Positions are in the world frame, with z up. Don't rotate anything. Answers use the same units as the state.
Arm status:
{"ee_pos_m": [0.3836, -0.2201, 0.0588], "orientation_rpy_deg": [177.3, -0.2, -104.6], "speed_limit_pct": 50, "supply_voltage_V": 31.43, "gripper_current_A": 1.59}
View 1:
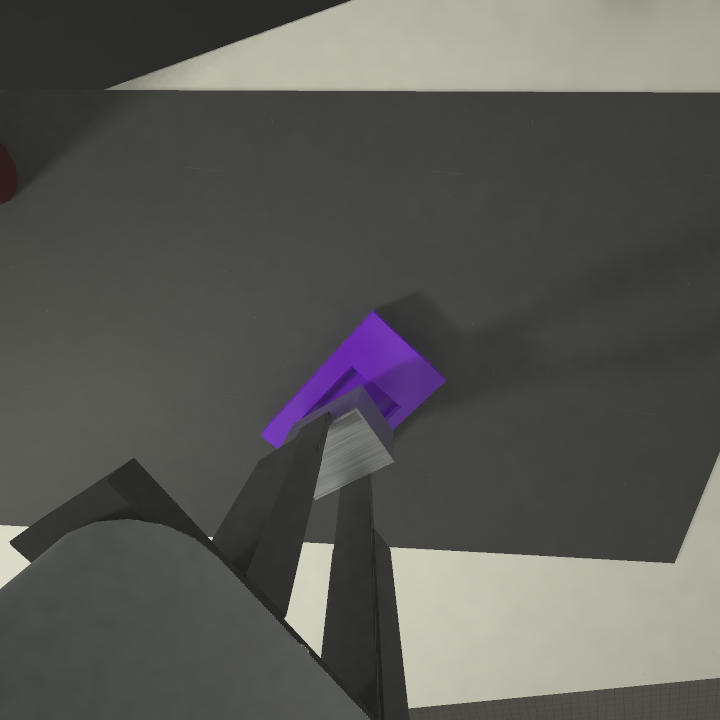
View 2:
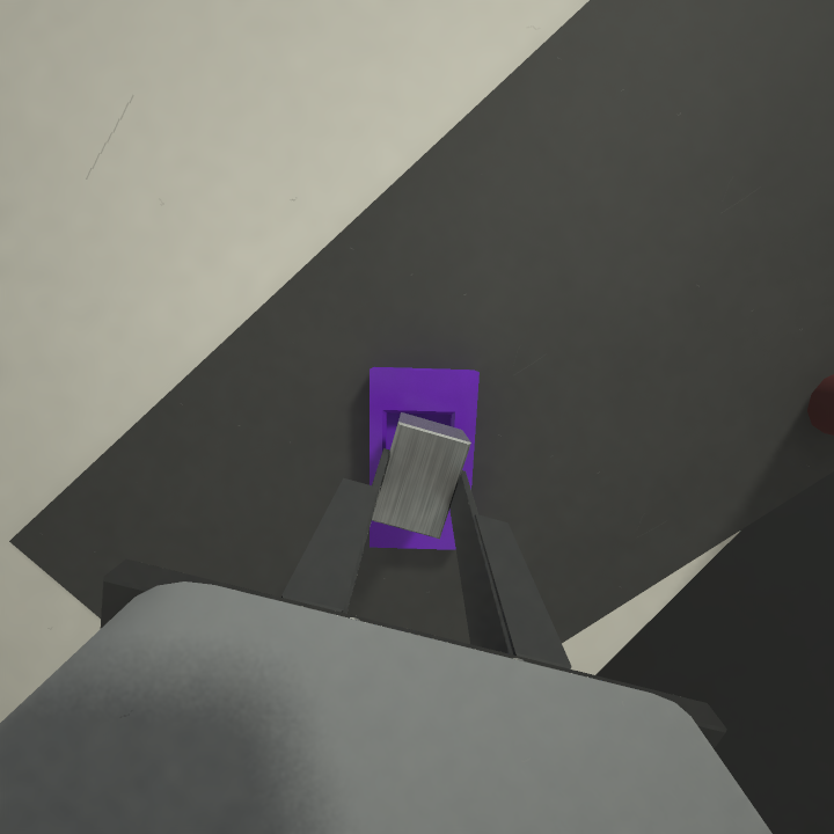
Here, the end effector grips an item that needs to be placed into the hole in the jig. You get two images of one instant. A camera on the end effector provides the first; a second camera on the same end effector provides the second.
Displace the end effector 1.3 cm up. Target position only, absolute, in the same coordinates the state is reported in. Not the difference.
[0.3836, -0.2201, 0.0718]
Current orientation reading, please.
[177.3, -0.2, -104.6]
